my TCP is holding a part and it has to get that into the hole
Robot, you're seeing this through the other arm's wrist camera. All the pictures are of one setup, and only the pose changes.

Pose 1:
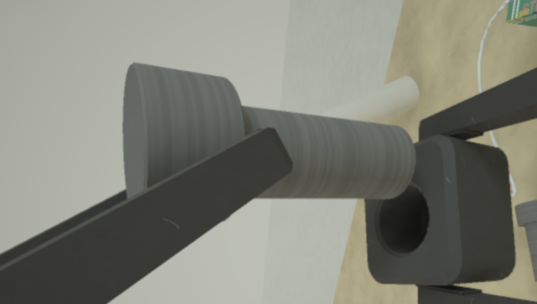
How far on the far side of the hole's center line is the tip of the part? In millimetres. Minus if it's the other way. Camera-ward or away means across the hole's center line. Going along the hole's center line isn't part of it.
-4.3

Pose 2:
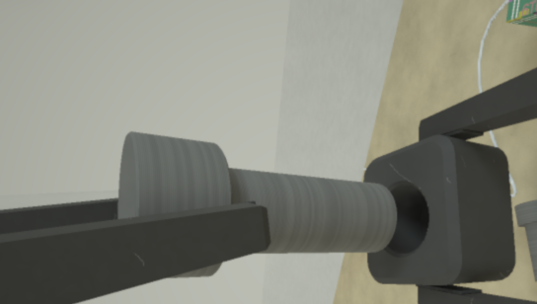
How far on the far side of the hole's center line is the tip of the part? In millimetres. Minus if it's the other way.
0.0
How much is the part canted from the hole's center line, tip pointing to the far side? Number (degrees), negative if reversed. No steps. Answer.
0

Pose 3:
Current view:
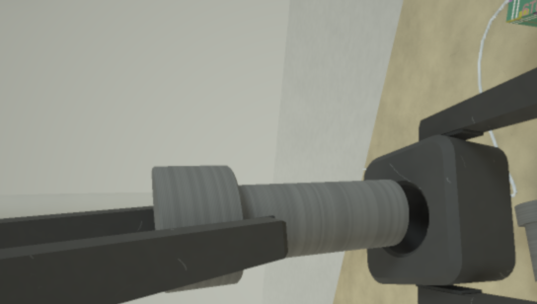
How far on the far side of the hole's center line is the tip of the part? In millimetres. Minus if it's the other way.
1.5
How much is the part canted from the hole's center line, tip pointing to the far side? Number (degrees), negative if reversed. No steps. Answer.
-8

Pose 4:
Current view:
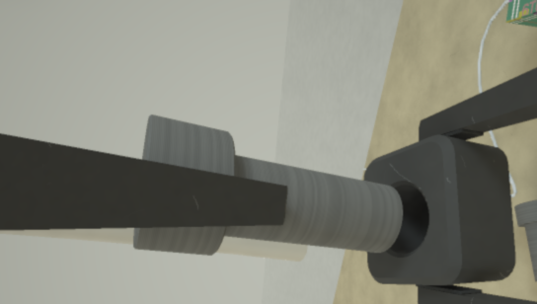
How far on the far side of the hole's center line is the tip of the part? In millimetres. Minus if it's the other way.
0.0
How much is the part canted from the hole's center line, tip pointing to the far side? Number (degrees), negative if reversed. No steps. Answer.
-6

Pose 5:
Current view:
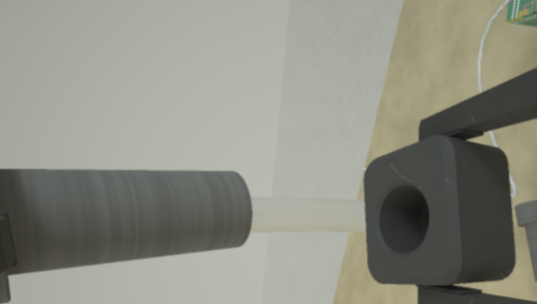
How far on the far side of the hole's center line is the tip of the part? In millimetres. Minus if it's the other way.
11.2
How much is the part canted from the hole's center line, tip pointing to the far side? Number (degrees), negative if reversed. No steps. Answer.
7

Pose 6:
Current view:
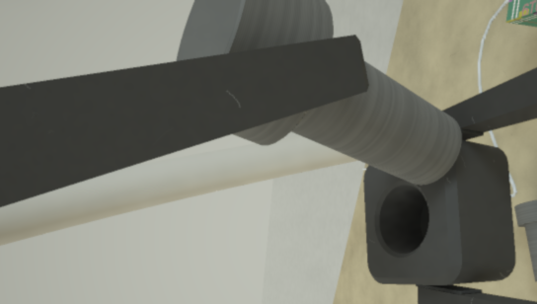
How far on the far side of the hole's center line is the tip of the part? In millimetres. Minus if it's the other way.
-10.0
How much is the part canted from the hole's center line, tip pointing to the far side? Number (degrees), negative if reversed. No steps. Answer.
4

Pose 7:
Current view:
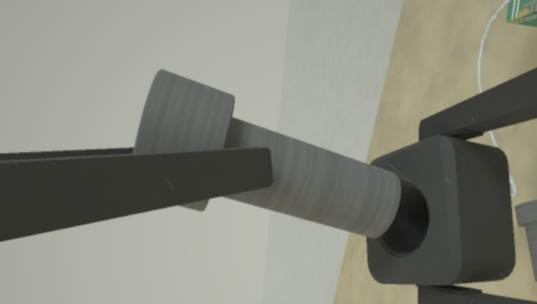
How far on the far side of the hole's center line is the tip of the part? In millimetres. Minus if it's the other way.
-0.3
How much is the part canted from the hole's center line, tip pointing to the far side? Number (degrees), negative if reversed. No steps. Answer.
-13
